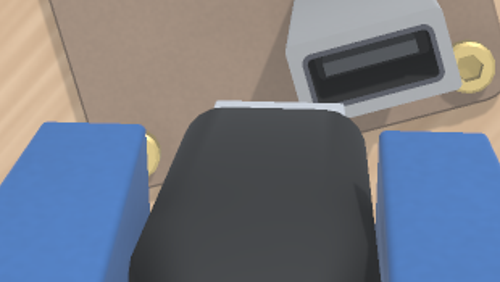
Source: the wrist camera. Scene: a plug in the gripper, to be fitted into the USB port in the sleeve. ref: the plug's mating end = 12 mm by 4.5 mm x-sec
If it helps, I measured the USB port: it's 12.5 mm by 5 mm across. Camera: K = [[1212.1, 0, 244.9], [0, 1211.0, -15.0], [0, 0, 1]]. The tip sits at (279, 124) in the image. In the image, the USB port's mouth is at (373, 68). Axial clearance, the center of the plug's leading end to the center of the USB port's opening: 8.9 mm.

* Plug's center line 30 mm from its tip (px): (262, 237)
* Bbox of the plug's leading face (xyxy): [215, 99, 344, 149]
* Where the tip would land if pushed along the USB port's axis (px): (283, 101)
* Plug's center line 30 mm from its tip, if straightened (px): (262, 237)
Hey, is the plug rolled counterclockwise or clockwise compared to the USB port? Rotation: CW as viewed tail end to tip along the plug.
Clockwise
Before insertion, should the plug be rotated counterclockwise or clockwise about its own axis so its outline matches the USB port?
Counterclockwise
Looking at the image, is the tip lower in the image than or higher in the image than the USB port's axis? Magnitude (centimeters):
Lower, 0.36 cm
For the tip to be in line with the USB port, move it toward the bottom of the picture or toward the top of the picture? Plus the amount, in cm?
Up, 0.36 cm
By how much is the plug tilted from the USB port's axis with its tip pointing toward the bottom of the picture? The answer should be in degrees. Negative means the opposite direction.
0.0
